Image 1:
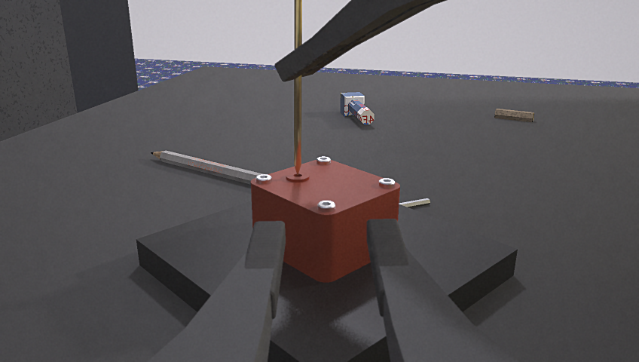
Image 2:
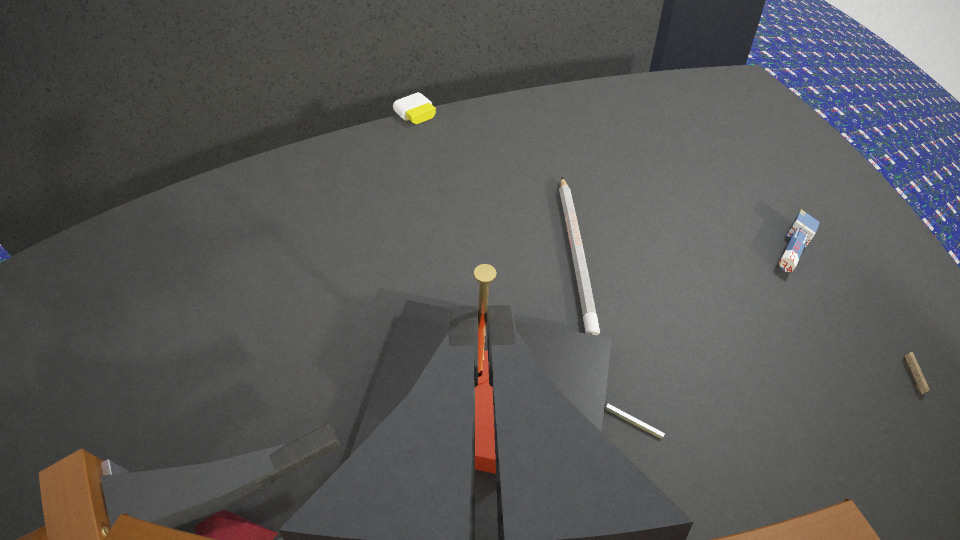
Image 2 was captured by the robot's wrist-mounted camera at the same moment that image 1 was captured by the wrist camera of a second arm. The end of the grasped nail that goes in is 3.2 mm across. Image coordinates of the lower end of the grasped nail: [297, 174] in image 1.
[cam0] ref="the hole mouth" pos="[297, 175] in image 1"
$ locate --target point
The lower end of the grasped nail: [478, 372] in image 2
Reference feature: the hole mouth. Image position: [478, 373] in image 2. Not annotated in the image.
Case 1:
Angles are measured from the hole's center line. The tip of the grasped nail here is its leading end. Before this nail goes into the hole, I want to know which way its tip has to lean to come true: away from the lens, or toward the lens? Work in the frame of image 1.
Away from the lens

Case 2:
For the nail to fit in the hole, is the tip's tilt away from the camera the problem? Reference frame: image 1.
No

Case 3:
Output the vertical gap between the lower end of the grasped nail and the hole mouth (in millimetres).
0.2 mm

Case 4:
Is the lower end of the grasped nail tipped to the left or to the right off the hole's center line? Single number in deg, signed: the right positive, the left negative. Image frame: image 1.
-0.7

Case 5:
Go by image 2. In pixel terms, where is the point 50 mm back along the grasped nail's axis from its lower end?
[482, 313]

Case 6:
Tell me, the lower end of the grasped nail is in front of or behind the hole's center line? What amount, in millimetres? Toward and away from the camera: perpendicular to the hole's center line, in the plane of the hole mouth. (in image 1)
behind, 0.1 mm

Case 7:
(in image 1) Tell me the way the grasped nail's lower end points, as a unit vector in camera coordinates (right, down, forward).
[-0.02, 0.95, 0.32]

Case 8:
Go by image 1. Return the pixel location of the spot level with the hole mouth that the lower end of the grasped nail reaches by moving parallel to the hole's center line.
[297, 175]

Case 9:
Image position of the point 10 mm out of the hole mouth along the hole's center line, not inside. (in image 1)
[297, 153]

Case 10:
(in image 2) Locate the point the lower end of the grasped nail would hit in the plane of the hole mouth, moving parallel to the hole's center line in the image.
[478, 372]

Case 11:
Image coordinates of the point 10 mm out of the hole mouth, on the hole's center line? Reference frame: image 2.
[478, 363]
